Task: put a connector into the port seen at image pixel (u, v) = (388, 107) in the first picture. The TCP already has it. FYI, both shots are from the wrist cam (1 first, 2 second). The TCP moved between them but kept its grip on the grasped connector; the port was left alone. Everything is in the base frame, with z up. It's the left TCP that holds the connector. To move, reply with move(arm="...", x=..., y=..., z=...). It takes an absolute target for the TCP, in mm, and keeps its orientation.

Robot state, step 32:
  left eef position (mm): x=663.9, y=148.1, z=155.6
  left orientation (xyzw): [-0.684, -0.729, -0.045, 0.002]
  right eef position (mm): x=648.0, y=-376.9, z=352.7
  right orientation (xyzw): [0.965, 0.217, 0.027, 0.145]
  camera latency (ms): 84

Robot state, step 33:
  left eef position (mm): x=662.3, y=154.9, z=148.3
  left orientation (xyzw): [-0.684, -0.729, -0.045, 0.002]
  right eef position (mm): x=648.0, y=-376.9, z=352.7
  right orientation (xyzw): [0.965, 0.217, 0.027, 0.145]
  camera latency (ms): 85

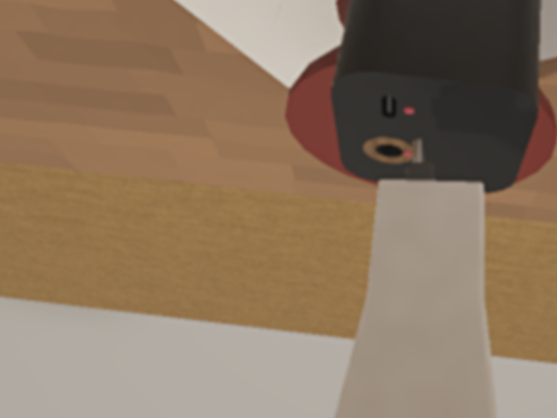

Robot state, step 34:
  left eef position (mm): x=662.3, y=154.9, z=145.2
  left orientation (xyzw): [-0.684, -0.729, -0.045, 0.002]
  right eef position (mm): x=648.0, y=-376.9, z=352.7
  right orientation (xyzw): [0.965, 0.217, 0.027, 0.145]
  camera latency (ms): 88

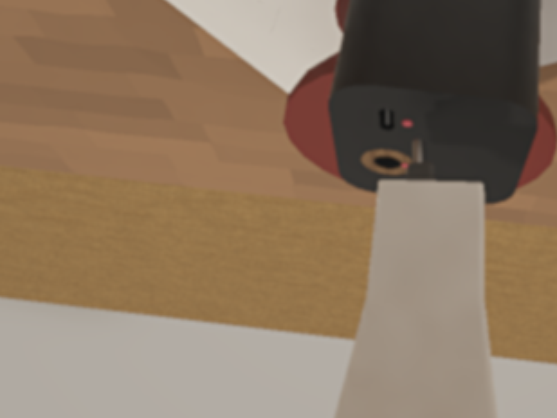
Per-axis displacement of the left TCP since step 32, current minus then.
x=-1.6, y=6.8, z=-10.4

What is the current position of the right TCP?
x=648.0, y=-376.9, z=352.7

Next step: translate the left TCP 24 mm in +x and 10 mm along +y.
move(arm="left", x=686.3, y=164.9, z=145.2)
